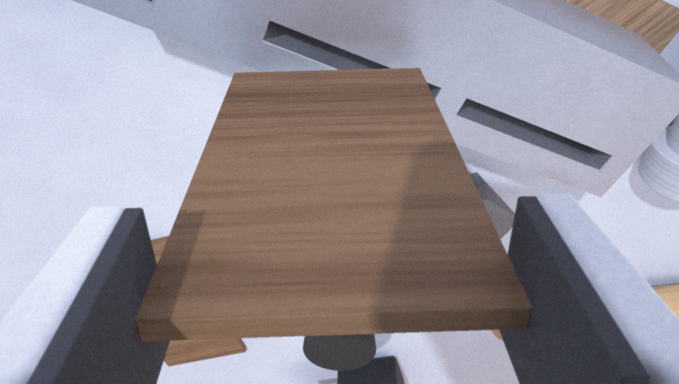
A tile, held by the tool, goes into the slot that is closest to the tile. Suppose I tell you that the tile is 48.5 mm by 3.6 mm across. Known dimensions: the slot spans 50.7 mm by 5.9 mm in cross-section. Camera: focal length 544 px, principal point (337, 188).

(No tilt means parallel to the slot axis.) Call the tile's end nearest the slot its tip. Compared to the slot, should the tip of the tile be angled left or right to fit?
Right.

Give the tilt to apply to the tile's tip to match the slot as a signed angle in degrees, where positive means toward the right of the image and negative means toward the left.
+2°

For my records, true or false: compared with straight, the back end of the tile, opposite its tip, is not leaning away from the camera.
True

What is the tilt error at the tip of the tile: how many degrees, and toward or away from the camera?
7° away from the camera

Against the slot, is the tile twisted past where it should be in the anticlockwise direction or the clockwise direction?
anticlockwise

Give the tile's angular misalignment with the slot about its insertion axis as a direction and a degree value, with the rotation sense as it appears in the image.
anticlockwise 23 deg

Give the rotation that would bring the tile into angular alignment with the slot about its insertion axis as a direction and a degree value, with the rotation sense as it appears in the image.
clockwise 23 deg

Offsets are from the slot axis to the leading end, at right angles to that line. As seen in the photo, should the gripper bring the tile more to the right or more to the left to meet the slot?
It should bring it more to the right.

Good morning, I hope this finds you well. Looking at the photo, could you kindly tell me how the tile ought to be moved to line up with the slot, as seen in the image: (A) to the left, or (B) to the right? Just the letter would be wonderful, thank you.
B
